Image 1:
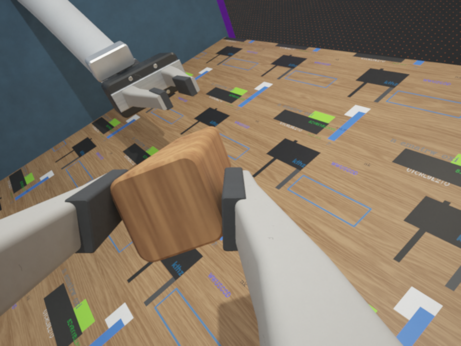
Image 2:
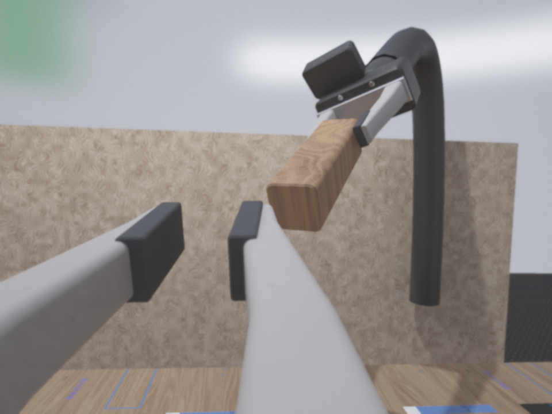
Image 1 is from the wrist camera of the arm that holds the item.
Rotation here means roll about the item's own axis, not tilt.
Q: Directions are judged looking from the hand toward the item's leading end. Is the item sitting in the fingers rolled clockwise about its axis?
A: No
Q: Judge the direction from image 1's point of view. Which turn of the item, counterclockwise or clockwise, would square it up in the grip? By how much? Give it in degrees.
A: Clockwise, 19°
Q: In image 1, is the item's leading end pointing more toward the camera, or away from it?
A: Away
